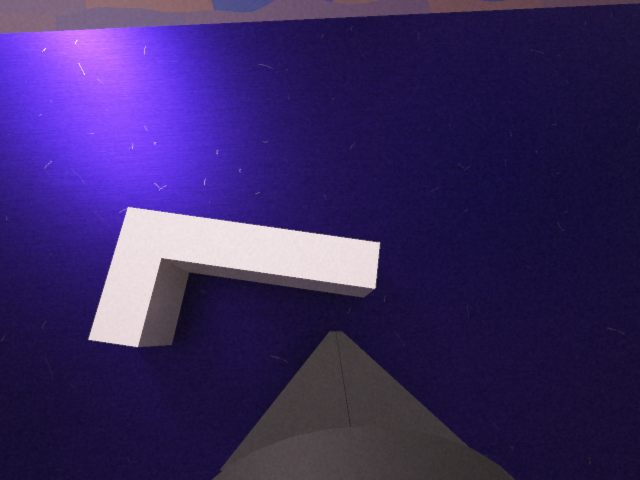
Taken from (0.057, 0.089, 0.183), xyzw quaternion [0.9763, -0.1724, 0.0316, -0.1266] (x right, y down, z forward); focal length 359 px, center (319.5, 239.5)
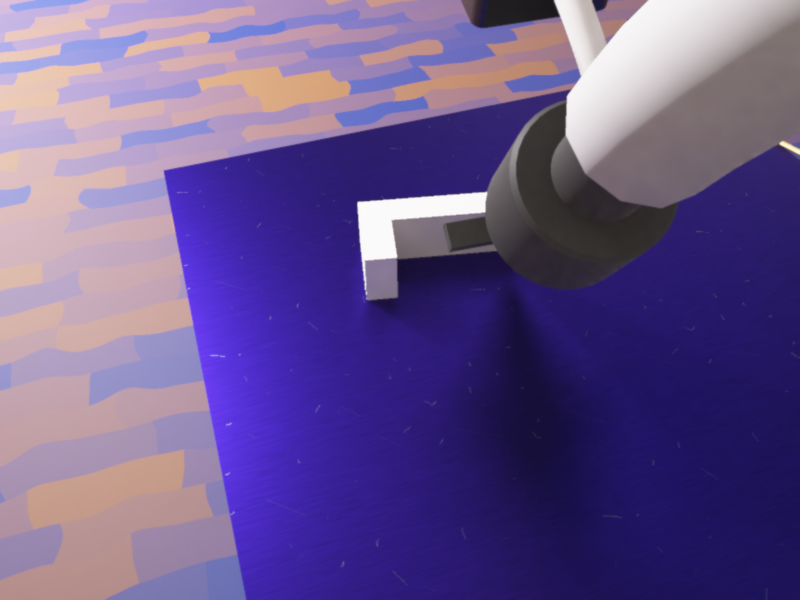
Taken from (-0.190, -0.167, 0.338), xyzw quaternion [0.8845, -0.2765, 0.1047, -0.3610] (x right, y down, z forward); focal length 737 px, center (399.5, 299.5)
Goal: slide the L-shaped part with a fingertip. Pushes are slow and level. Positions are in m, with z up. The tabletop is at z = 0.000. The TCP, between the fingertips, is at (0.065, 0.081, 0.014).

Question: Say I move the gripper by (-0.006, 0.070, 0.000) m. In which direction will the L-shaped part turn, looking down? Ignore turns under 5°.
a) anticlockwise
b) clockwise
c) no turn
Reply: a

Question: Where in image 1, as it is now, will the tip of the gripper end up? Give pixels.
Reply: (273, 212)

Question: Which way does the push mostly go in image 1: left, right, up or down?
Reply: up

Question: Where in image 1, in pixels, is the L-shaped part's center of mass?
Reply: (228, 266)

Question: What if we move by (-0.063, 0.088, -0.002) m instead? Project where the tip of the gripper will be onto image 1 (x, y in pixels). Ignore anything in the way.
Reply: (152, 219)

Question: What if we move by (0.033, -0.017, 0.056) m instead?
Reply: (468, 366)

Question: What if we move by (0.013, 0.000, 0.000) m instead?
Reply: (361, 337)

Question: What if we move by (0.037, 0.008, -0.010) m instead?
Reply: (397, 304)
